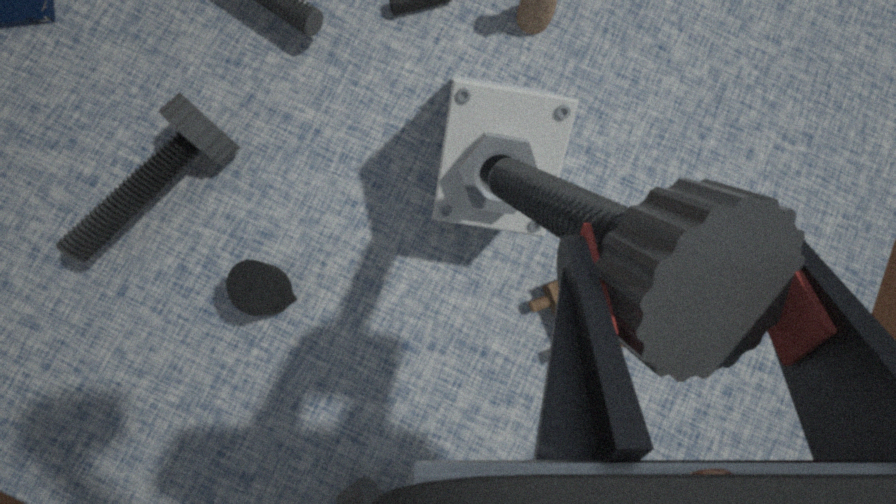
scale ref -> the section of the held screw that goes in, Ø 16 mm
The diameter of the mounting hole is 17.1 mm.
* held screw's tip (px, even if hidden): [506, 178]
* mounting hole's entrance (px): [500, 176]
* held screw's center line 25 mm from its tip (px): [538, 195]
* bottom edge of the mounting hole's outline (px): [499, 196]
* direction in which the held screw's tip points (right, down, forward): [-0.31, -0.37, 0.88]
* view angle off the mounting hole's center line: 12.9 deg
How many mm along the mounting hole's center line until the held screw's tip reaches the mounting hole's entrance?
Hard to tell when looking along the axis: about 10 to 30 mm. A look from the side would help.
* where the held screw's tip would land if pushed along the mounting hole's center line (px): [502, 169]
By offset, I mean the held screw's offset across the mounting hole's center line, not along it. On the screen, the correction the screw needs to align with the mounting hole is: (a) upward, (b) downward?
(b) downward
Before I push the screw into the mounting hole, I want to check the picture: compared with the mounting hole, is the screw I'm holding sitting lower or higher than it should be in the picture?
higher
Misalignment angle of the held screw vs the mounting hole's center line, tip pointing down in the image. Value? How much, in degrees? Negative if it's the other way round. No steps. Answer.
-1.5
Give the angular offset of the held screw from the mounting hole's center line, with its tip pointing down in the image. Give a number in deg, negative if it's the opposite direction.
-1.5
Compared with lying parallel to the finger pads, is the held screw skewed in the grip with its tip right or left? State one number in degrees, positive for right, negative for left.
-19.5
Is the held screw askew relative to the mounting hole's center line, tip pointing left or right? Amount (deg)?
19.6 deg left
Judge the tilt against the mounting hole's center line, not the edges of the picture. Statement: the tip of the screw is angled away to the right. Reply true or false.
false
